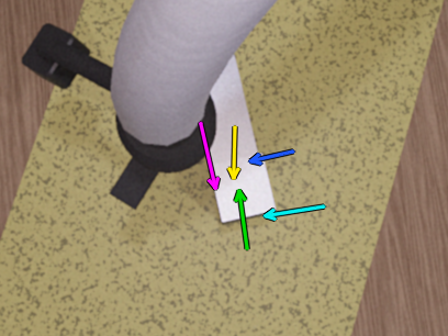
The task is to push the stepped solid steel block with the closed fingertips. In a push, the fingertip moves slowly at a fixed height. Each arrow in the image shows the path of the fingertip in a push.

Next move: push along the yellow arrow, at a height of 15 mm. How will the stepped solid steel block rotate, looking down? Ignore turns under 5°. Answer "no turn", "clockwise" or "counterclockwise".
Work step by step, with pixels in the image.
The push goes from (234, 127) to (233, 177).
In the image, it goes mostly down.
The center of mass is at (234, 163).
The push's line passes through the center of mass.
Pushing down, through the center of mass, slides it with almost no turn.
Answer: no turn
